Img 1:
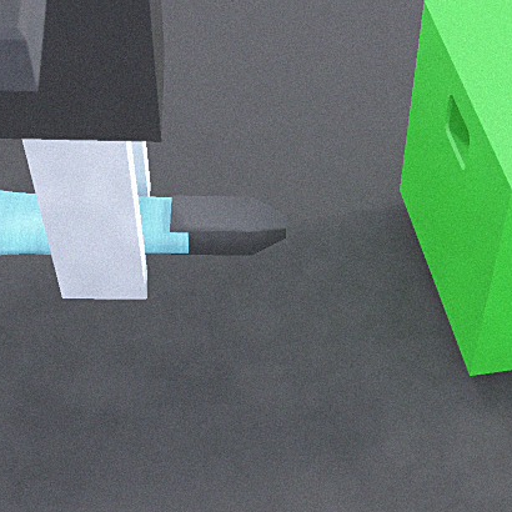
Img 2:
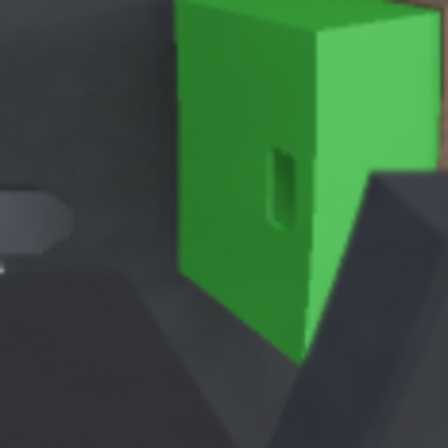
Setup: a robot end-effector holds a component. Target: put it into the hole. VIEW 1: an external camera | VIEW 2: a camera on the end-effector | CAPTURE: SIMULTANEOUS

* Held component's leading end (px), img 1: (285, 226)
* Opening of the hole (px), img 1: (457, 132)
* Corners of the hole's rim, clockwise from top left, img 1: (450, 94), (469, 136), (463, 169), (445, 127)
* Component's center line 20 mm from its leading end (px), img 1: (168, 224)
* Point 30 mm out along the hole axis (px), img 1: (285, 148)
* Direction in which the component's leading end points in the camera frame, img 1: [0.99, 0.00, 0.13]
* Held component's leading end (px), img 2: (70, 219)
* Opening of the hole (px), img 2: (281, 191)
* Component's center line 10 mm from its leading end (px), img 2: (11, 219)
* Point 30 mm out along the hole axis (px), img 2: (107, 225)
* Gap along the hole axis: 30.4 mm
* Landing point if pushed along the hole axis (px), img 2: (235, 188)
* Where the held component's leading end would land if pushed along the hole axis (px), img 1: (451, 208)
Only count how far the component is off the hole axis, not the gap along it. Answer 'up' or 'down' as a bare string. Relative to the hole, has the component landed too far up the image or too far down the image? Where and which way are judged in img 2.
up
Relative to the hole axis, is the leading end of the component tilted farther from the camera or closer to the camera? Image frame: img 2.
Farther
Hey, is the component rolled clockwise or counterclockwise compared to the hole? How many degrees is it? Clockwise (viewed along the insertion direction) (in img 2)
7.5° counterclockwise
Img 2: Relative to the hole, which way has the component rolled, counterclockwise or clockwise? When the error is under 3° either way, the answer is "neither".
Counterclockwise
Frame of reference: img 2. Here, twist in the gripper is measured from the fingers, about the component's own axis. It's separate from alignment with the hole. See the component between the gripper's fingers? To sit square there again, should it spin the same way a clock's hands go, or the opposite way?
It should spin the same way as a clock's hands, by 19.8°.
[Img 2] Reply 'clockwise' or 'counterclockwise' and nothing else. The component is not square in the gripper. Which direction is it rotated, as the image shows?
counterclockwise
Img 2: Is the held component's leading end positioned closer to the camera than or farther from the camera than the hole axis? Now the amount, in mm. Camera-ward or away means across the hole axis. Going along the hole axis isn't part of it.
14.7 mm farther
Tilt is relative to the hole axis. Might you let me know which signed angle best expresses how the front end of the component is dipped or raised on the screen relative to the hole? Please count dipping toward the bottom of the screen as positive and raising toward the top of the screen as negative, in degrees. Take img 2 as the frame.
+8.4°
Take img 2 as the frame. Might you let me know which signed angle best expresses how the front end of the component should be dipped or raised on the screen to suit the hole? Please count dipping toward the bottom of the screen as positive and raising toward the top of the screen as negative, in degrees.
-8.4°
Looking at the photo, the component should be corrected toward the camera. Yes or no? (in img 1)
Yes
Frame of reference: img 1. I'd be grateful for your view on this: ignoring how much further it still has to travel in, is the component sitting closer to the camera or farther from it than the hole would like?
farther
